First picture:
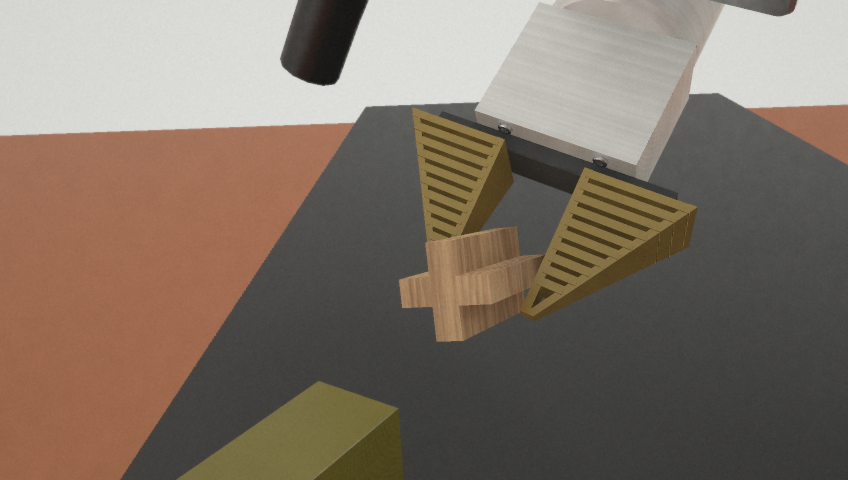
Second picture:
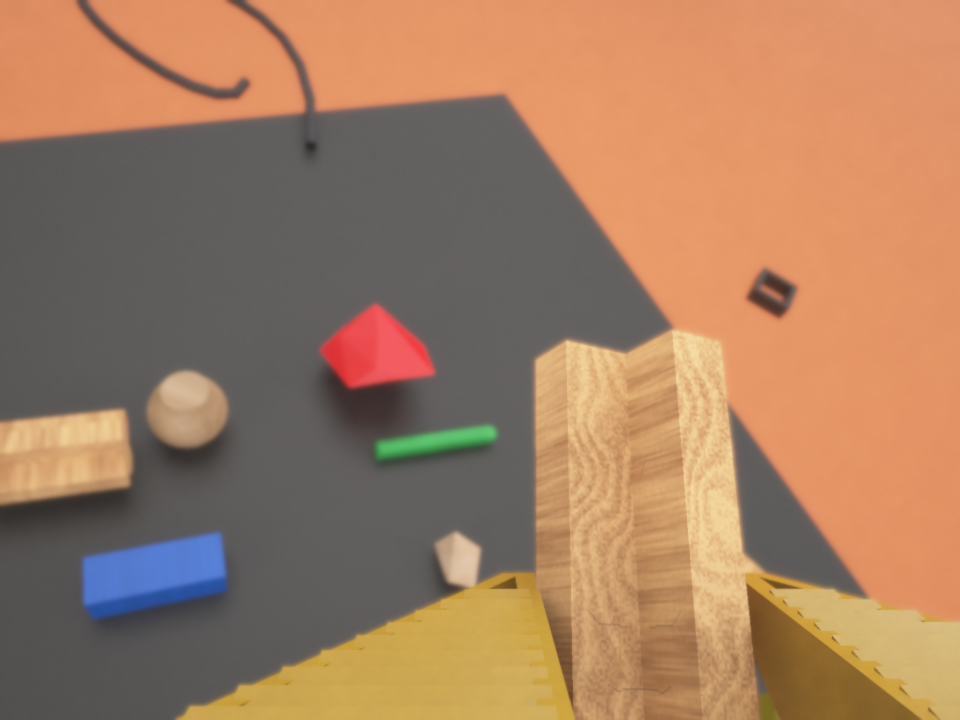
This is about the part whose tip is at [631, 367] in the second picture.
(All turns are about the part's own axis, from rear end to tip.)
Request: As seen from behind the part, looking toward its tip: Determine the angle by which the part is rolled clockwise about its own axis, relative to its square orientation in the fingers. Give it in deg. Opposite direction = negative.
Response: 26
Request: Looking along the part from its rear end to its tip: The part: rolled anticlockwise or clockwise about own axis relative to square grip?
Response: clockwise
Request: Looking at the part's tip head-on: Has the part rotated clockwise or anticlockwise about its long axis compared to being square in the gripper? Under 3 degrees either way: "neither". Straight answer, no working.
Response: anticlockwise
